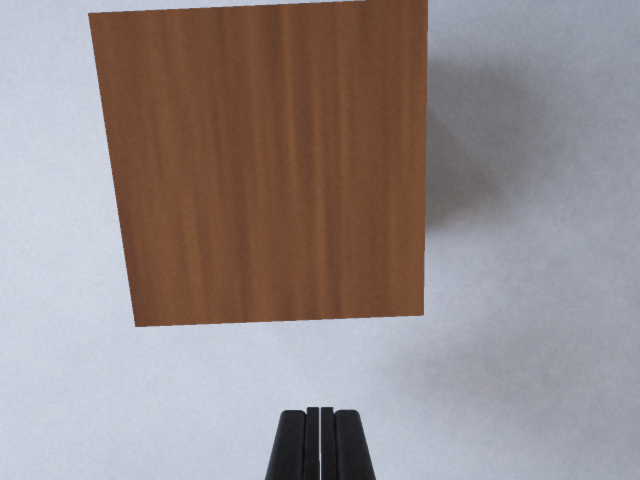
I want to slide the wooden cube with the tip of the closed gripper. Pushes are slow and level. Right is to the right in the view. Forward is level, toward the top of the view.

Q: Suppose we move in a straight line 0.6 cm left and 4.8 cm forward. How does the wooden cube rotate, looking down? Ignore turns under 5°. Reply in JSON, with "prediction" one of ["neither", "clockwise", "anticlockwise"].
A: {"prediction": "neither"}
